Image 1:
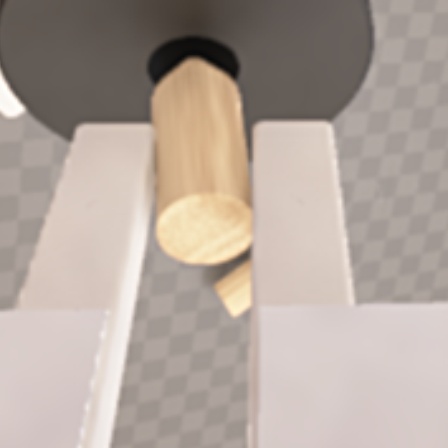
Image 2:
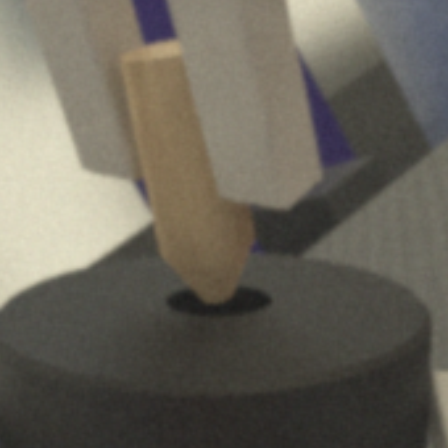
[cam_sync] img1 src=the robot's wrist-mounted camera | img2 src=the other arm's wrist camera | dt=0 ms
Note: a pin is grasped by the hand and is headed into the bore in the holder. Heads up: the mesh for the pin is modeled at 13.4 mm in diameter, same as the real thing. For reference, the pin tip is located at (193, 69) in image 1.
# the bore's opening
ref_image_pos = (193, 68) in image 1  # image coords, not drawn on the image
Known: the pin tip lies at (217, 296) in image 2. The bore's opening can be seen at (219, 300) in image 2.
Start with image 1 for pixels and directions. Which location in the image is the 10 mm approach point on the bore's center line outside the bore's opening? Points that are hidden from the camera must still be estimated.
(193, 115)

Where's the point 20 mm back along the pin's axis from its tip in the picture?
(200, 152)

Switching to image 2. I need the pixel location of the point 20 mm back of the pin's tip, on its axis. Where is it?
(191, 162)

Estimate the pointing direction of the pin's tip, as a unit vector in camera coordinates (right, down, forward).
[0.16, 0.92, 0.35]

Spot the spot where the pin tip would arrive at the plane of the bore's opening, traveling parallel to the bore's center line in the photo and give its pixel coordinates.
(217, 300)

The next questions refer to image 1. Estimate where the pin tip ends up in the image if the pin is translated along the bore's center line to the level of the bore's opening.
(193, 67)

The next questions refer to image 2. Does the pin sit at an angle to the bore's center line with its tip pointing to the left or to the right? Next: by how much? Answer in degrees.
Right, 9°

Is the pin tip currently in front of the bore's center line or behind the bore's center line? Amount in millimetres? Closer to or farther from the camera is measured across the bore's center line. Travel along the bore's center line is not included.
0 mm

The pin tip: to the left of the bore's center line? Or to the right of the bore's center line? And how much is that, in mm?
0 mm

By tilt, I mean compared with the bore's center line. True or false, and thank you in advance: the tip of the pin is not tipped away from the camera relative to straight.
False

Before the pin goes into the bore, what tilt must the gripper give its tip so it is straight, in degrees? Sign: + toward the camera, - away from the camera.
+5°
